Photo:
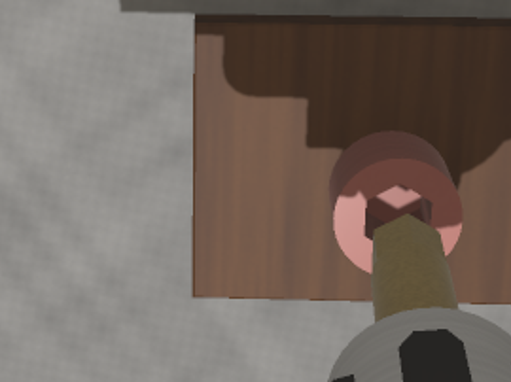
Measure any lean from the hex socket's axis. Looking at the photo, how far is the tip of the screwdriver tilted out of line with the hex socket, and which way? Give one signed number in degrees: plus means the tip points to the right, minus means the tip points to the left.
3°
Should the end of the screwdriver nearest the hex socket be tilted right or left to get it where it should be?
left
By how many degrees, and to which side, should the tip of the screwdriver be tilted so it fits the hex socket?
3° to the left
